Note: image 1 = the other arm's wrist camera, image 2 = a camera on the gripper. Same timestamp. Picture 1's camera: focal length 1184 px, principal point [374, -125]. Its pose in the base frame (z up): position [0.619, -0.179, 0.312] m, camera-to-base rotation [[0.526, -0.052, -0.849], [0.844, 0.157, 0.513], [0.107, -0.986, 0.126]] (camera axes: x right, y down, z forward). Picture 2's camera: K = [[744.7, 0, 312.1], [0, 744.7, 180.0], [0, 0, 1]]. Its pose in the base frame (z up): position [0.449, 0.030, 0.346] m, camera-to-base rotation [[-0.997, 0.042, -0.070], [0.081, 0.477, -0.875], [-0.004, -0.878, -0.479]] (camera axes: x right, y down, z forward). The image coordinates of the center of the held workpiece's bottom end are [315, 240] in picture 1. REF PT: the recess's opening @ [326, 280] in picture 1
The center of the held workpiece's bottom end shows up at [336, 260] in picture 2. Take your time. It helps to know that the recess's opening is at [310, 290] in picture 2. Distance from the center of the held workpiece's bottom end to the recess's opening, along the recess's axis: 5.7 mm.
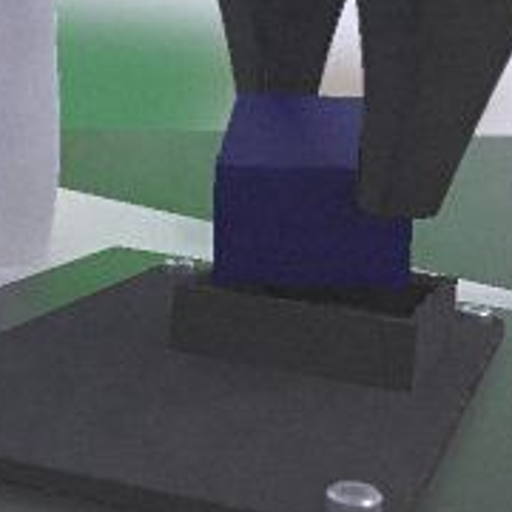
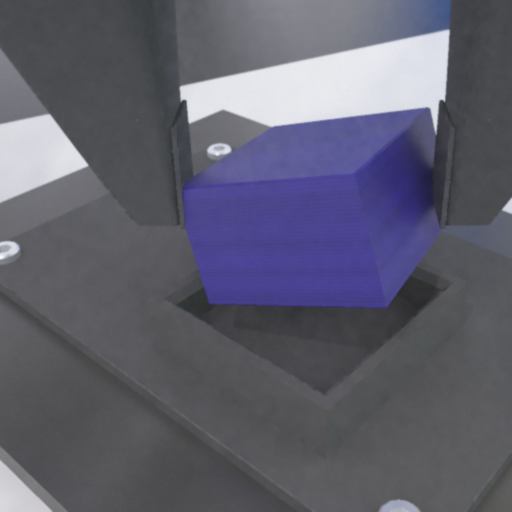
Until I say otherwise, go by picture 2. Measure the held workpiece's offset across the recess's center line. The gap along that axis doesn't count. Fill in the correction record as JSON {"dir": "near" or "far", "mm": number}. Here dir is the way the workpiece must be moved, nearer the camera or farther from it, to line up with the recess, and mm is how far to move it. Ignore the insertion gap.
{"dir": "near", "mm": 0.8}
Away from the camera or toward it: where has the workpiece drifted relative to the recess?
Away from it
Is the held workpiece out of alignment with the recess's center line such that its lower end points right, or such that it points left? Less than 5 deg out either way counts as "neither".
Right
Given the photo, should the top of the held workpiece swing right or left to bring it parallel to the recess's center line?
Right
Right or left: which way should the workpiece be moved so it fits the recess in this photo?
left
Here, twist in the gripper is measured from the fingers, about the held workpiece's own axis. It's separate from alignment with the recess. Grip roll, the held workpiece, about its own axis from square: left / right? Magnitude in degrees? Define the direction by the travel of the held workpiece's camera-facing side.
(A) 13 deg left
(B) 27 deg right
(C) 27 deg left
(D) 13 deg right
C
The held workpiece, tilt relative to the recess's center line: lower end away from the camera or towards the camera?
Towards
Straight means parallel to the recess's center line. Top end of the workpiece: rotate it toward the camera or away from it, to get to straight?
Toward
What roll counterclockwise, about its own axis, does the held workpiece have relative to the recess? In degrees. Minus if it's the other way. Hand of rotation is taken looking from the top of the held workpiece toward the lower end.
14
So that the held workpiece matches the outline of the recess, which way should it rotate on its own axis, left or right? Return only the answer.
Left
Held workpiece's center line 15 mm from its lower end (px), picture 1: [318, 158]
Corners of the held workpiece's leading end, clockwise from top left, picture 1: [235, 197], [404, 203], [409, 291], [212, 283]
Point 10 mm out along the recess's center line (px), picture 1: [333, 220]
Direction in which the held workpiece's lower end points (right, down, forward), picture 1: [-0.04, 0.98, 0.17]
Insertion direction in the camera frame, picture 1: [-0.11, 0.99, -0.13]
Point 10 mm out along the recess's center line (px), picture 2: [310, 241]
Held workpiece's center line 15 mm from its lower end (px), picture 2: [314, 177]
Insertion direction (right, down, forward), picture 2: [0.00, 0.88, 0.48]
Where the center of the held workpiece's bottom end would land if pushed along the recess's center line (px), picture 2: [335, 287]
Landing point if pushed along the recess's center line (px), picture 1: [311, 274]
